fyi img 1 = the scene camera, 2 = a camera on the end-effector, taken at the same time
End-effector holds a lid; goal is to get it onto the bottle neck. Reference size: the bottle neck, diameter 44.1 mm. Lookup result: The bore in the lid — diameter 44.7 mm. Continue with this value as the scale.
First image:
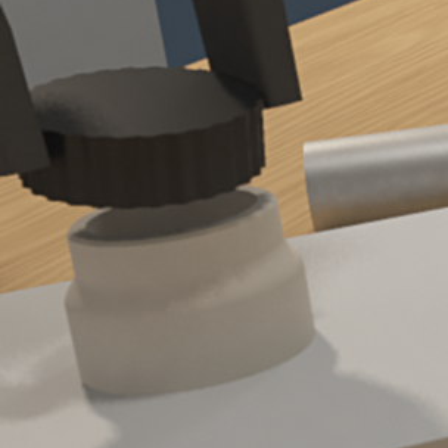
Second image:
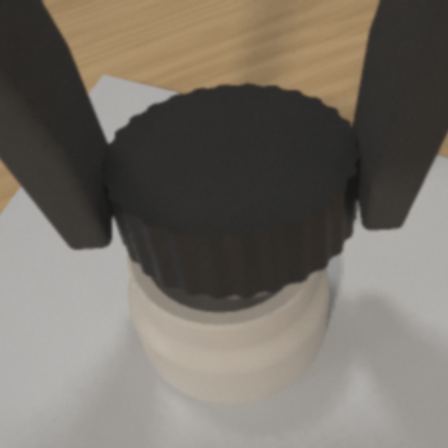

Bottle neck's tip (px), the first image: [172, 211]
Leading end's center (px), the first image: [144, 167]
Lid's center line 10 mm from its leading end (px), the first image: [140, 121]
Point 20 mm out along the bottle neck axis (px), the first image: [154, 120]
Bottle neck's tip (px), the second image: [223, 246]
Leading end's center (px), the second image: [238, 212]
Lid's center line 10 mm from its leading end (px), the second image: [233, 172]
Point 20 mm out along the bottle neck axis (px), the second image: [214, 180]
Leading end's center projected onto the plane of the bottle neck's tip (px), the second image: [242, 245]
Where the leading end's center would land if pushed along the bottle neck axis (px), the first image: [154, 216]
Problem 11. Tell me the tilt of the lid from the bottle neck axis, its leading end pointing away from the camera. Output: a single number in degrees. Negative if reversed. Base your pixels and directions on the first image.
7
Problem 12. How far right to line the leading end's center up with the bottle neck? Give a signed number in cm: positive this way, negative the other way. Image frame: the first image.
0.39
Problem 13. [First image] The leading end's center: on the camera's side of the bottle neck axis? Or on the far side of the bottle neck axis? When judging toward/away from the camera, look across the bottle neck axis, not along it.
Camera's side
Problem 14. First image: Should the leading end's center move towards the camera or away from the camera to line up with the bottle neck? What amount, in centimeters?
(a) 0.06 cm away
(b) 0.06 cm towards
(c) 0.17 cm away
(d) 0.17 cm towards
c
